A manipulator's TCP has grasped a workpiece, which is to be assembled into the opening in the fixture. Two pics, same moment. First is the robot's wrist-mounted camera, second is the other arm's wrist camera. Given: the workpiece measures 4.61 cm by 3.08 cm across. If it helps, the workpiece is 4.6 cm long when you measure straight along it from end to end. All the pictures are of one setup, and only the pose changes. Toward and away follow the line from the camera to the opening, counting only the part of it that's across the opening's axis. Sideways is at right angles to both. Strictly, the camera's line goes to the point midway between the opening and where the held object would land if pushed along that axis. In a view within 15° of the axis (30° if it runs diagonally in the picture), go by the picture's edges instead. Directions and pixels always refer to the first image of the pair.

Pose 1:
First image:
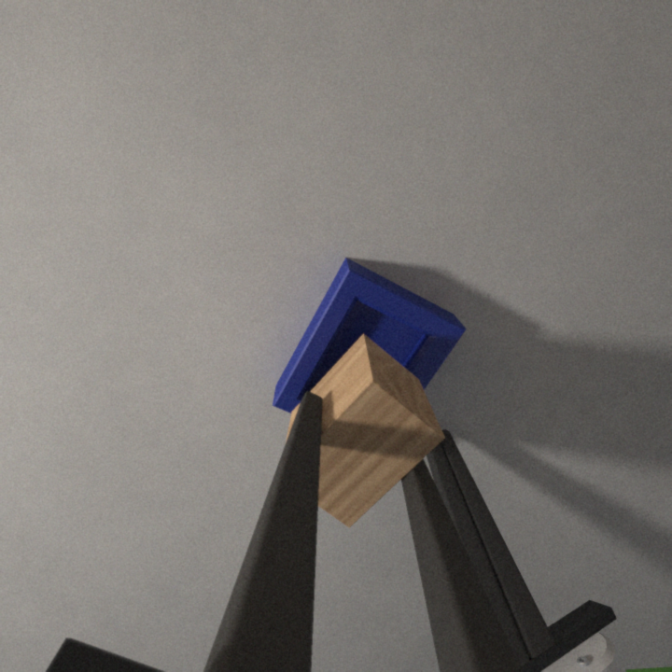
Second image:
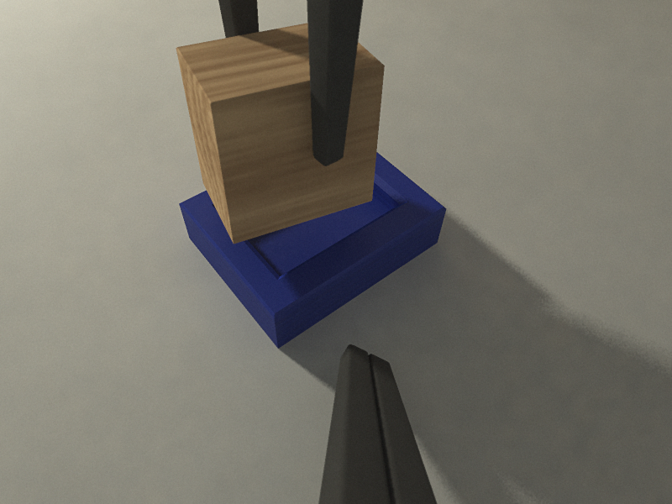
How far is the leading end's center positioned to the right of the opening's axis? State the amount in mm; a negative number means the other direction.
-6.3
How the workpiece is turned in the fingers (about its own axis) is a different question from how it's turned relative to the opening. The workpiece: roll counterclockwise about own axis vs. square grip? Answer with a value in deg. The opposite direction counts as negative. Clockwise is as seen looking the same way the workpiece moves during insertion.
-12
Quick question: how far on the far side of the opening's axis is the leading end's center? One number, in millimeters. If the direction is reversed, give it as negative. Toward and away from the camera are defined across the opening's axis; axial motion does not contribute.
6.4
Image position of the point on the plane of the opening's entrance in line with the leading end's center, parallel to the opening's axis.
(352, 383)

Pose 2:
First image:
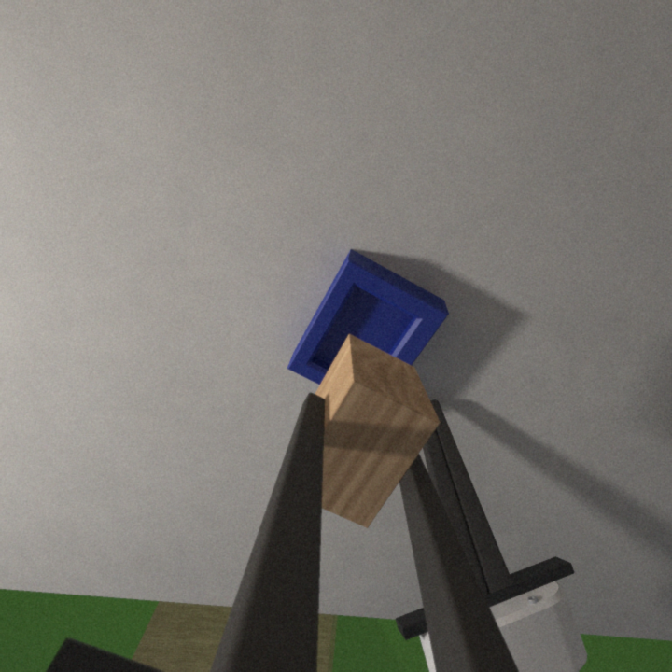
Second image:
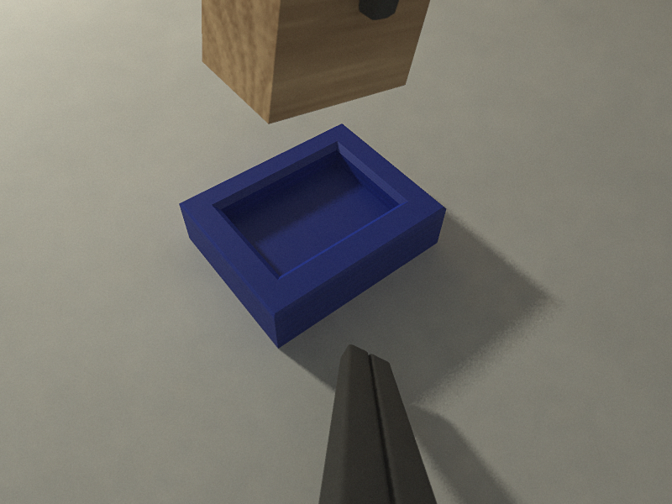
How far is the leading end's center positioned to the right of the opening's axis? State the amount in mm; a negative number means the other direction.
-0.5
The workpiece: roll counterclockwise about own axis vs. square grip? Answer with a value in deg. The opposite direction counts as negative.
0
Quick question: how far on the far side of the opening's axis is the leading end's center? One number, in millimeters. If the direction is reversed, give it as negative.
-0.3
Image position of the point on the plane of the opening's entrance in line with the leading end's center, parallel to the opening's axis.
(360, 342)

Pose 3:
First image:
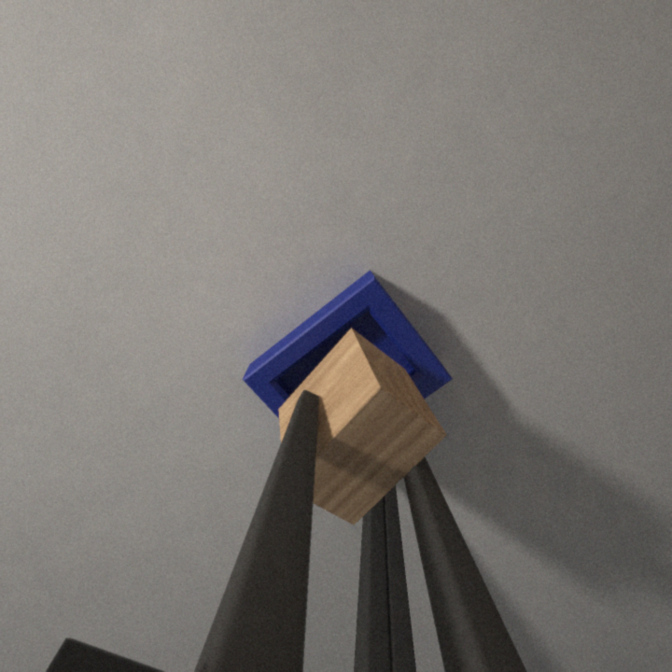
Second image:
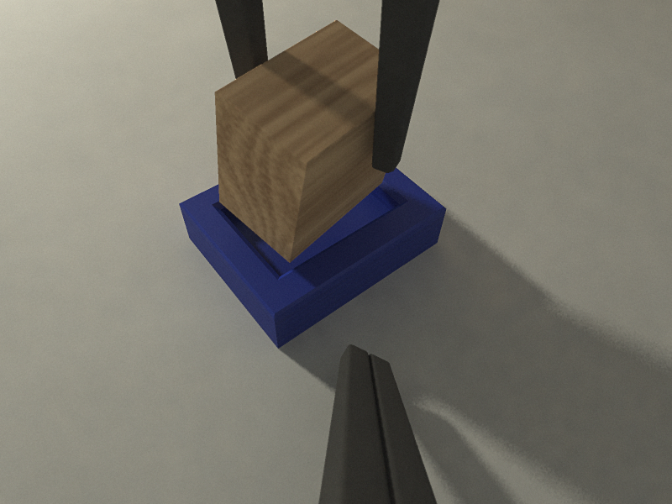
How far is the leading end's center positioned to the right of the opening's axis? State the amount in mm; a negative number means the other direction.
-2.3
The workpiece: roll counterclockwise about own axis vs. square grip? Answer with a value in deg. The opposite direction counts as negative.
-13
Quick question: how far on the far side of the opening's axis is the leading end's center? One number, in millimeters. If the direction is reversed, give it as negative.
1.5
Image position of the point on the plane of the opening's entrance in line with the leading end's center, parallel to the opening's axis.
(341, 382)

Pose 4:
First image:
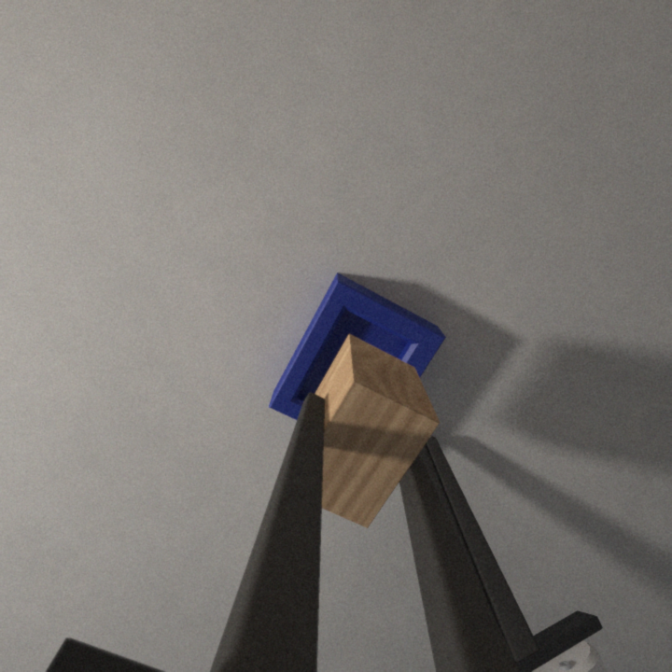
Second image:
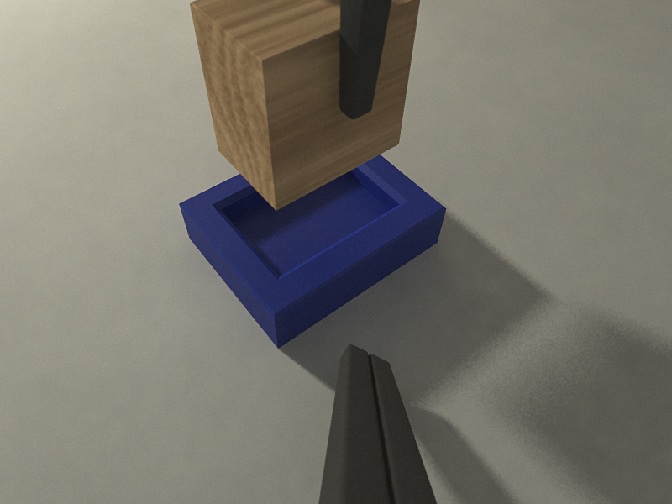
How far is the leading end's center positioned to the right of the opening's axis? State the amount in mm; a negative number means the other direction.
0.0
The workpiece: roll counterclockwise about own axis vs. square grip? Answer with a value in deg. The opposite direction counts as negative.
0
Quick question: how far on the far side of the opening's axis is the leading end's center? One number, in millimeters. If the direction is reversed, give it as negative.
0.0
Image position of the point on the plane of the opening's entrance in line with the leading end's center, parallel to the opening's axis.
(352, 373)

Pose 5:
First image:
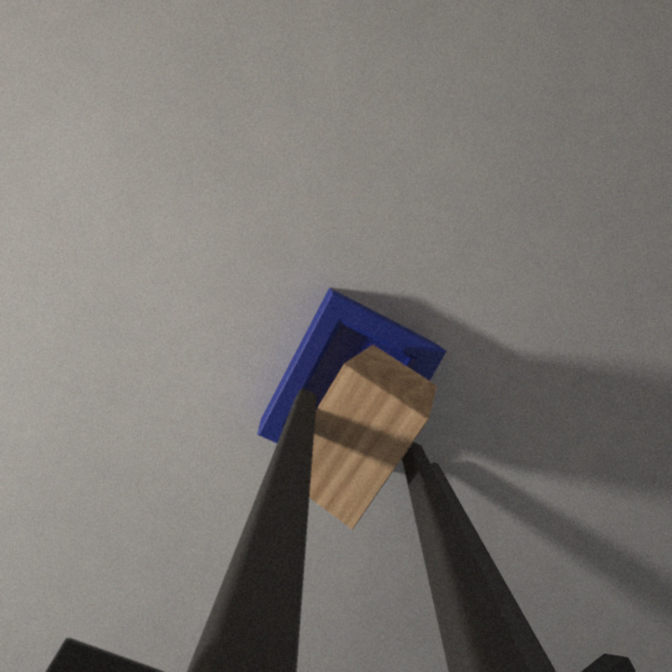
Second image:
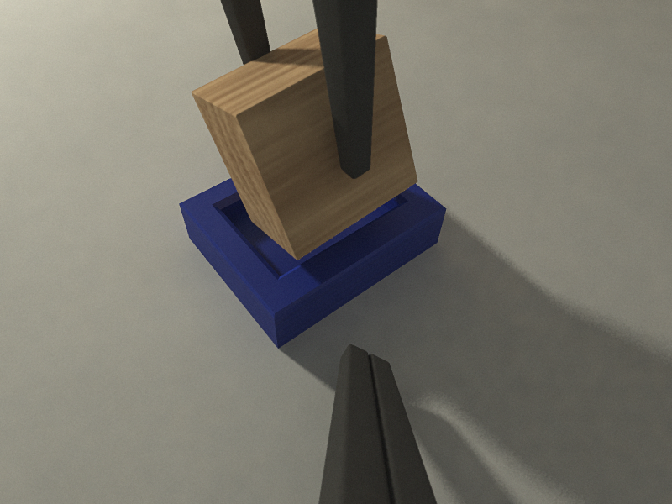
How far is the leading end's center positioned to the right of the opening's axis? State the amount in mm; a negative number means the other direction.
7.7
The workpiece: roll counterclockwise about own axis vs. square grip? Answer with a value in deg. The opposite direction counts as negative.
-2
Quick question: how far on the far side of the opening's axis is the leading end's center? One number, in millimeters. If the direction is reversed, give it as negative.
8.0
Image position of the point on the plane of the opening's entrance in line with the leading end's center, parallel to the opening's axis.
(372, 402)
